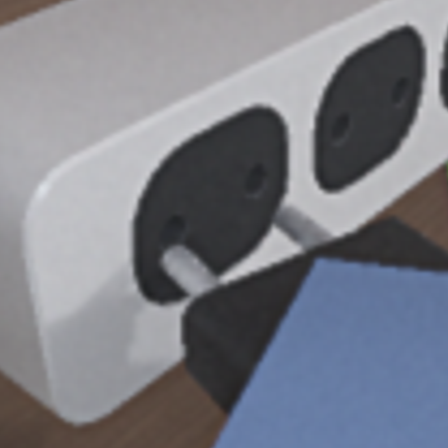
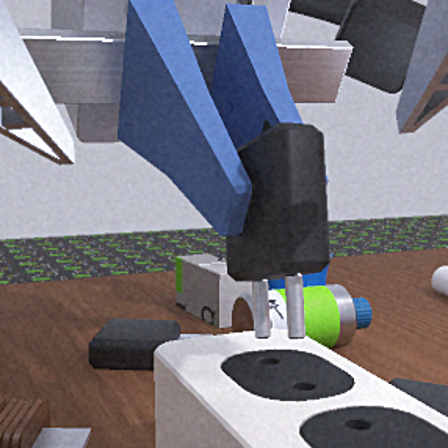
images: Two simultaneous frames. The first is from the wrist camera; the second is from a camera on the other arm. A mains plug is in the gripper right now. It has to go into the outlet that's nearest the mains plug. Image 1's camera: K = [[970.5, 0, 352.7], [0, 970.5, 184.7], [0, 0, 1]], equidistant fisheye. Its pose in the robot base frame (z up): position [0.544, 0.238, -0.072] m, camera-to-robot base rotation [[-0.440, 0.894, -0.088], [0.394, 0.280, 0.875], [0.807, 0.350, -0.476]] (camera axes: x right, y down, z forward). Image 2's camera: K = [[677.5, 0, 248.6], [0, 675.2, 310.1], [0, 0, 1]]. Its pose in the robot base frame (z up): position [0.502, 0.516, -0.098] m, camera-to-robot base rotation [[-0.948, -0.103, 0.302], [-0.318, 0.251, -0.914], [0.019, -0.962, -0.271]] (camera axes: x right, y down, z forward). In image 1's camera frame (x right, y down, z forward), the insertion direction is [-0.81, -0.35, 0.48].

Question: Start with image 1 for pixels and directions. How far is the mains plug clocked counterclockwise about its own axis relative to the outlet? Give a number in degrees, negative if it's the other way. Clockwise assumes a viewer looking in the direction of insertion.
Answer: 0.0
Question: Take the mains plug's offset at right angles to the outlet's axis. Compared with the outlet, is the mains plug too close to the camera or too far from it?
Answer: Too close
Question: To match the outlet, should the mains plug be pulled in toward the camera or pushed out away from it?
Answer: Pushed out
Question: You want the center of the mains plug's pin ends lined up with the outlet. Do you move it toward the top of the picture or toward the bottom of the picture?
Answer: Up
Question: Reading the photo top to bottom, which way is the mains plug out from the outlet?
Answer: Toward the bottom
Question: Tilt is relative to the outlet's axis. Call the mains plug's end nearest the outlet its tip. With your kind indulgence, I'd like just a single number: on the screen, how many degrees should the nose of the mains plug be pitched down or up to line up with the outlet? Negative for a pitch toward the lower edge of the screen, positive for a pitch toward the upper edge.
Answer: -9.0°
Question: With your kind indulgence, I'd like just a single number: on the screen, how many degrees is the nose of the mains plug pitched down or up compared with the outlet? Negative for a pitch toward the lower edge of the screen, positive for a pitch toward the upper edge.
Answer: +9.0°
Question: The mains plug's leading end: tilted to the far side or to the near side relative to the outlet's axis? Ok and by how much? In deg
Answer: Far side, 14.3°
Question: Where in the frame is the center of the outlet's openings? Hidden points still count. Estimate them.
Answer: (217, 206)
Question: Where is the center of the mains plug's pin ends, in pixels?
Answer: (230, 236)
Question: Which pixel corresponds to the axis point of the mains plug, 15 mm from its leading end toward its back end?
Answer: (287, 285)
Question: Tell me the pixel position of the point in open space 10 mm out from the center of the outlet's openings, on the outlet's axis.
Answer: (266, 230)
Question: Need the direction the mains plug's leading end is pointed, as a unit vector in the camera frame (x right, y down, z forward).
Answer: [-0.61, -0.41, 0.68]
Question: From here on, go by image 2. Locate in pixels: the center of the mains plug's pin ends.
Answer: (278, 338)
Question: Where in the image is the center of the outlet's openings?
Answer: (285, 372)
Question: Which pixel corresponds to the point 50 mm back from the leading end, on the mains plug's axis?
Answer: (268, 145)
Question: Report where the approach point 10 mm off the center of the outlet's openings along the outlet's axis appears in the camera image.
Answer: (287, 334)
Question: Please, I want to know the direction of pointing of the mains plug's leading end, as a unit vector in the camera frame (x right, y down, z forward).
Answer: [0.05, 1.00, -0.01]
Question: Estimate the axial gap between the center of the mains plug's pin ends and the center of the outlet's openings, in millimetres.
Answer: 7 mm
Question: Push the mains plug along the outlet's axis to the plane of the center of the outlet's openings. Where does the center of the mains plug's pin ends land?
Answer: (278, 365)
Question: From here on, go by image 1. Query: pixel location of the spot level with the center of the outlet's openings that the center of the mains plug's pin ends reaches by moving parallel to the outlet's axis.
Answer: (194, 218)
